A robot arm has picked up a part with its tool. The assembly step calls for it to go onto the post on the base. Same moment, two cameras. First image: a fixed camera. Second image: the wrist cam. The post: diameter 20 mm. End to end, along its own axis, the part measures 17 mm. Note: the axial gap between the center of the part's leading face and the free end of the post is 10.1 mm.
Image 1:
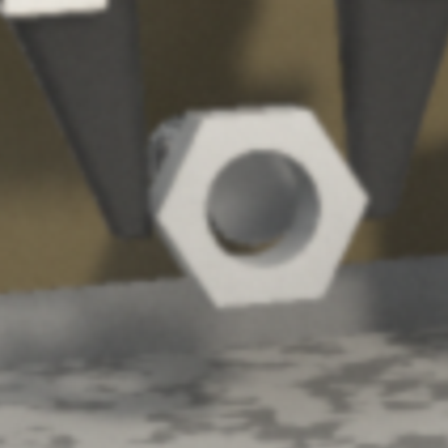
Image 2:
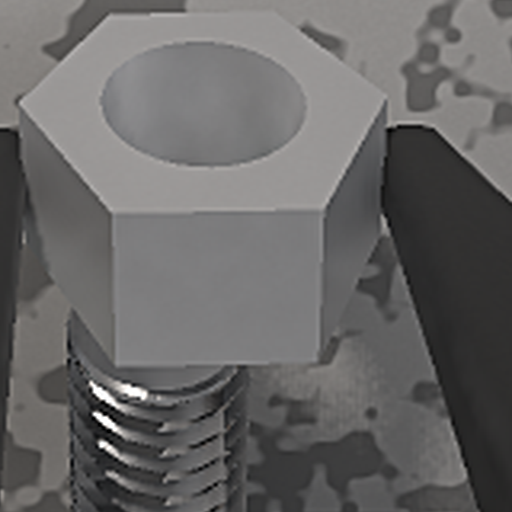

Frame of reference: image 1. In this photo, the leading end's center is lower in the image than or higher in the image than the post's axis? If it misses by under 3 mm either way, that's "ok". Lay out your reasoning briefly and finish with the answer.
Leading end at (242, 199), post at (256, 192)
Gap along the axis ≈ 10.1 mm
Pushed straight on, it lands at (231, 193)
Its miss has a component of 0.9 px toward the bottom of the picture
Scale that way ≈ 5.46 px/mm
Offset = 0.9 / 5.46 = 0.2 mm
Answer: ok

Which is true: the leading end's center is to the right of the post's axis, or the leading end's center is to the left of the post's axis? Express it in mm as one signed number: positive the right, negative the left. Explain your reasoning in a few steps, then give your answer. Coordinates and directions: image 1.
Leading end at (242, 199), post at (256, 192)
Gap along the axis ≈ 10.1 mm
Pushed straight on, it lands at (231, 193)
Its miss has a component of 24.9 px to the left
Scale that way ≈ 5.32 px/mm
Offset = 24.9 / 5.32 = 4.7 mm
Answer: -4.7
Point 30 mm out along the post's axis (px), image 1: (292, 210)
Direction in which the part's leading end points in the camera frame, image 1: [-0.12, 0.02, 0.99]
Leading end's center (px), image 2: (202, 240)
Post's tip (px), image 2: (157, 319)
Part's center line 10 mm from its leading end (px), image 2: (202, 158)
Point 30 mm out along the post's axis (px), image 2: (157, 72)
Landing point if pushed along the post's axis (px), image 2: (201, 320)
